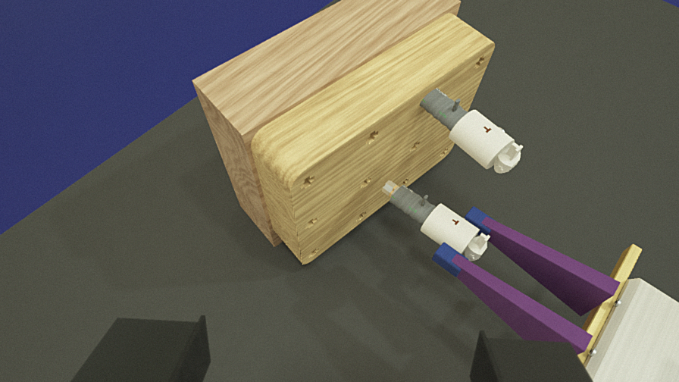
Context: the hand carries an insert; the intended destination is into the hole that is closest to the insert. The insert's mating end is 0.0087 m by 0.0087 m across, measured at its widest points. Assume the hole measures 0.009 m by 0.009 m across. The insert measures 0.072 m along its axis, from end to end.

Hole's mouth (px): (365, 182)
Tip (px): (385, 185)
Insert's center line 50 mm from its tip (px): (450, 231)
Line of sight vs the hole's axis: 70 deg
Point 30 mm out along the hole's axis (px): (397, 213)
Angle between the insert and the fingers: 0 deg
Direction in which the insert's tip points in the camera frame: [-0.76, -0.56, 0.34]
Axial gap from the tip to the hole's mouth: 11 mm
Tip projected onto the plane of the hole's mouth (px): (374, 174)
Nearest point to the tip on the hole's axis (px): (377, 194)
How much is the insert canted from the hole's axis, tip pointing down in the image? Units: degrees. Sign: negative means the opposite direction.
9
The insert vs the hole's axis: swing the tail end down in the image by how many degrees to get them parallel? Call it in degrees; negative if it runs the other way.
9
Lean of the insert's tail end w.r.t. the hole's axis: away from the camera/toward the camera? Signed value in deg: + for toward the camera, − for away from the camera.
-2
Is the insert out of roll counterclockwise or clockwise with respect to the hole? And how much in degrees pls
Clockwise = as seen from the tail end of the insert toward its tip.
Hard to tell from this view: probably between 21 deg clockwise and 14 deg counterclockwise. I'd look again from closer, or from another side.
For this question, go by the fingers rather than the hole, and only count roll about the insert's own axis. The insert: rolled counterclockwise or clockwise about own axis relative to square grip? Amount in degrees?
Hard to tell from this view: probably between 15 deg clockwise and 21 deg counterclockwise. A closer look or another angle would help.
